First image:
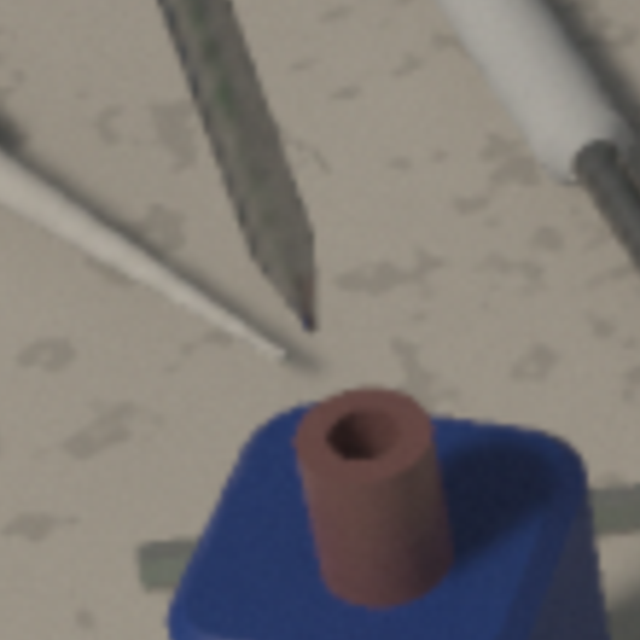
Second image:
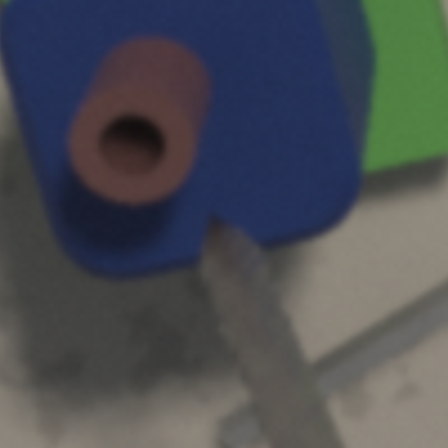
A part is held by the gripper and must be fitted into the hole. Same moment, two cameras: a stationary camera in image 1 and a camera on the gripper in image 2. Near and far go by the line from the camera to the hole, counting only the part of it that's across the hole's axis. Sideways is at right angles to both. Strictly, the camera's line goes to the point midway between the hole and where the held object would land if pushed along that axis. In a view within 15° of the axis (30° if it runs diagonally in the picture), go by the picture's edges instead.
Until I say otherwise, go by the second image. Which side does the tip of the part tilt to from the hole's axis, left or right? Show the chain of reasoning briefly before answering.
Tip at (213, 217)
30 mm back along its center line: (298, 429)
If it were straight, that would be at (167, 385)
The difference has a component of 139.6 px right
At about 15.09 px/mm, that's 139.6 / 15.09 = 9.3 mm
Its tail end leans asin(9.3 / 30) = 18° that way, so its tip points left
=> left

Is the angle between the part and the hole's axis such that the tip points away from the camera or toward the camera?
toward

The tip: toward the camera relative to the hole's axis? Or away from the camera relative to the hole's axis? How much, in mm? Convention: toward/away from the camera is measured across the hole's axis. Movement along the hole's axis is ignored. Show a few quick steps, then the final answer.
The second image: tip at (213, 217), hole at (132, 145)
The first image: tip at (313, 331), hole at (363, 434)
Let g be the gap along the axis, d the offset away from the second image's camera, and s the offset to the right in the second image
s ≈ 7.6 mm
In the second image it looks 3.2 mm out along the axis: 0.36 g + 0.93 d - 0.05 s = 3.2
In the first image it looks 7.8 mm out along the axis: 0.72 g + 0.38 d + 0.58 s = 7.8
Solving: g = 3.4 mm, d = 2.5 mm
=> away, 2.5 mm

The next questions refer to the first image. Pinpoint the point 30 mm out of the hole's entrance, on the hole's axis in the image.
(300, 107)

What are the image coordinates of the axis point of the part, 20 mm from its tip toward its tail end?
(223, 80)

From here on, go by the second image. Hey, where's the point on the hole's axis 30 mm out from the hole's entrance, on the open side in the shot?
(73, 299)

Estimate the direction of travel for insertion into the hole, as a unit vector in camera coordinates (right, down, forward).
[-0.09, -0.29, 0.95]

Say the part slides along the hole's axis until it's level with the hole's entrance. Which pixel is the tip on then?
(217, 201)

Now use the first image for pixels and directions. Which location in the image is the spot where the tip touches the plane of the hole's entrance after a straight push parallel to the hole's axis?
(320, 366)

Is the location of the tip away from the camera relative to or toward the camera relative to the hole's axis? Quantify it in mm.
away, 7.7 mm

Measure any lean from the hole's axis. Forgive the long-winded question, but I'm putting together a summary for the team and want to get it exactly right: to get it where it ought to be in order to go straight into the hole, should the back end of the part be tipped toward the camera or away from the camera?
Toward

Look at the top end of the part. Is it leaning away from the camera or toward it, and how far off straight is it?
Away from the camera, 16 degrees
